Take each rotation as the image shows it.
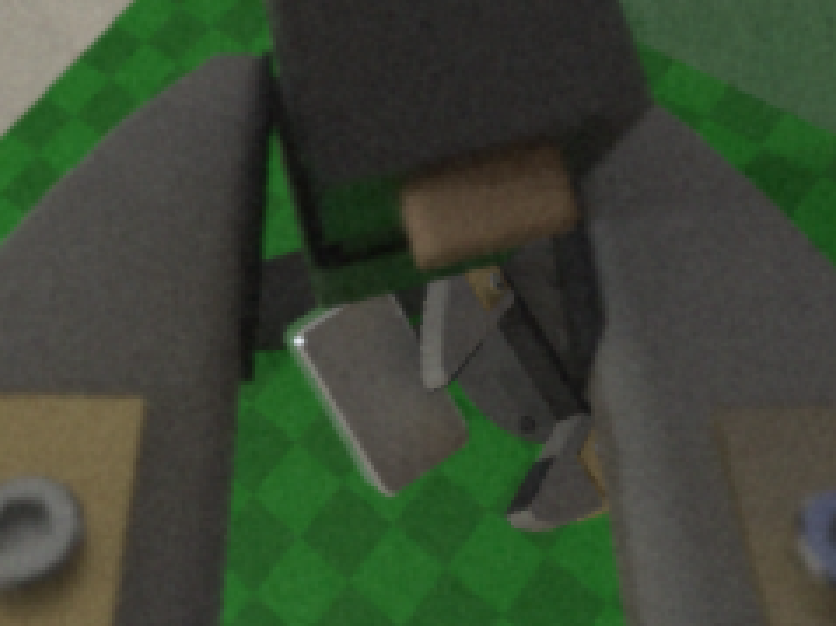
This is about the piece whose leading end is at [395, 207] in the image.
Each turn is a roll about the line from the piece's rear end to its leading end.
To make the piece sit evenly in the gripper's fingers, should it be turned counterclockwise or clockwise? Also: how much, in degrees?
16° clockwise

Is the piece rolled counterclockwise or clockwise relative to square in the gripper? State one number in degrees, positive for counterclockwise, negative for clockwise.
16

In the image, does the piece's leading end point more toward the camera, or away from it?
away
